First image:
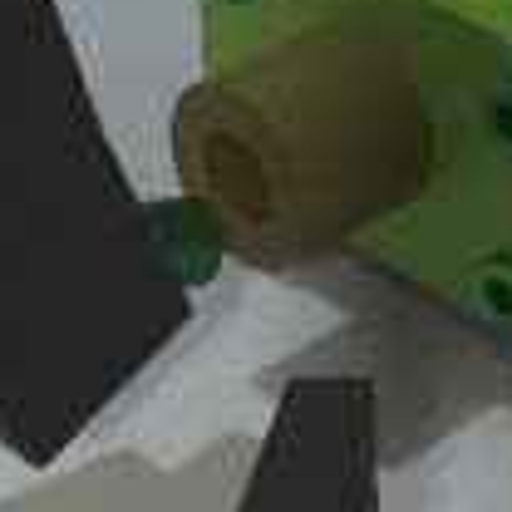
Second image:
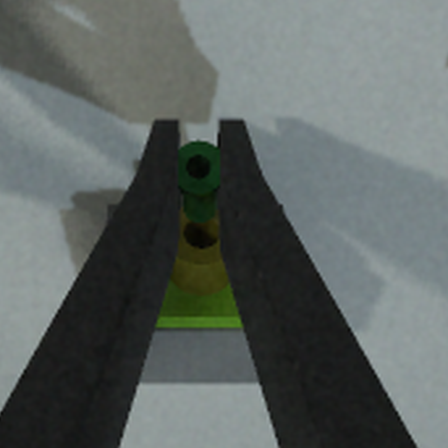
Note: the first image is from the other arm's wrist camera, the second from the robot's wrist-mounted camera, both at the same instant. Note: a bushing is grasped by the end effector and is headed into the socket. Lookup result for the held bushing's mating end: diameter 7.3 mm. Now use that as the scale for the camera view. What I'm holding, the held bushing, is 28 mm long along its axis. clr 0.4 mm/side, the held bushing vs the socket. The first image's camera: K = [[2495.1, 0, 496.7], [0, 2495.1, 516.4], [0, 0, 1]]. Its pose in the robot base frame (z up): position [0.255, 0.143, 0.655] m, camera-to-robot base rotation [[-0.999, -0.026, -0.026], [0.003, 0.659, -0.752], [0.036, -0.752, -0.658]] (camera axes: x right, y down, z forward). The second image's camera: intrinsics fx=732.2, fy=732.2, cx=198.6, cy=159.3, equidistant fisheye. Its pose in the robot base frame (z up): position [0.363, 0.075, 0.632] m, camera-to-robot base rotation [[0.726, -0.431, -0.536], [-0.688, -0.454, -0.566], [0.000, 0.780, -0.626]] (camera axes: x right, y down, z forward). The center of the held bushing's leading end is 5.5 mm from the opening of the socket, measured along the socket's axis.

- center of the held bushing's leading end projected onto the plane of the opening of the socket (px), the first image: [242, 215]
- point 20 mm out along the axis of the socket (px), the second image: [202, 177]
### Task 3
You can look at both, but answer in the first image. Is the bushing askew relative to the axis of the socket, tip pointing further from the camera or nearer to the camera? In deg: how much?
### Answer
further, 14 deg
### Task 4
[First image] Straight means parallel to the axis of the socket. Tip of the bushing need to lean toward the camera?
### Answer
Yes
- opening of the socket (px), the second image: [201, 232]
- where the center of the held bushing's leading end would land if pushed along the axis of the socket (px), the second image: [199, 220]
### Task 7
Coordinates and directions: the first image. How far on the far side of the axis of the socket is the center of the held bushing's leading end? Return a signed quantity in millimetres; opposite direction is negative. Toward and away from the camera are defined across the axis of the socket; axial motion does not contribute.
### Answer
1.8
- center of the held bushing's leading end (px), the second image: [199, 206]
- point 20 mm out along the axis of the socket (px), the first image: [38, 282]
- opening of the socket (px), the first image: [237, 179]
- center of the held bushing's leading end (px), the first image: [190, 242]
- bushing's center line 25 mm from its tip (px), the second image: [198, 171]
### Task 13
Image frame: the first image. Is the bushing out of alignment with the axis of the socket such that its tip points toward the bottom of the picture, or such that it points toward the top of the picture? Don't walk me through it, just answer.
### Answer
down
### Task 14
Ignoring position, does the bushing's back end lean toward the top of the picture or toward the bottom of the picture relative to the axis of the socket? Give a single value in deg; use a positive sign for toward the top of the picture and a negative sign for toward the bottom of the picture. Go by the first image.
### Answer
15
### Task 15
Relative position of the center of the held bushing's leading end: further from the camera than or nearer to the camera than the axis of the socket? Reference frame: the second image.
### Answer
further
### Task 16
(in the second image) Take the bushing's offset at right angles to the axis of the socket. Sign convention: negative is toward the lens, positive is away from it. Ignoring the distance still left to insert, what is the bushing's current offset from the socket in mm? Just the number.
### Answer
3.2
